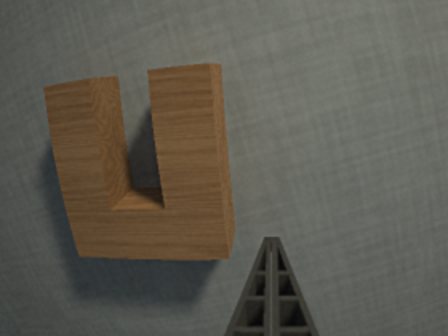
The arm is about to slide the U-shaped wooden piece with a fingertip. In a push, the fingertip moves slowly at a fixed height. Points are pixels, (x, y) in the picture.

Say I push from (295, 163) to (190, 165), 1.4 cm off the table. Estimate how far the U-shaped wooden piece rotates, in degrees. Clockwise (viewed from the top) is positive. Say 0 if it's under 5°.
0
